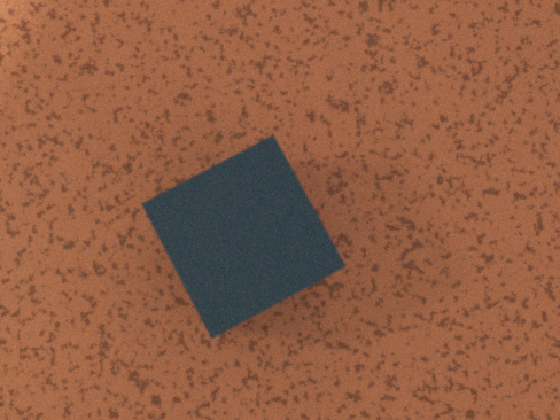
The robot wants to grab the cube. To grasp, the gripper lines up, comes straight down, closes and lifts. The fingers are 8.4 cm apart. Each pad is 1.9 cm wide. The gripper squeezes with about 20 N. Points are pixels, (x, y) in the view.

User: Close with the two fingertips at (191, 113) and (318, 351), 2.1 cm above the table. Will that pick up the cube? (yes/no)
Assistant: yes
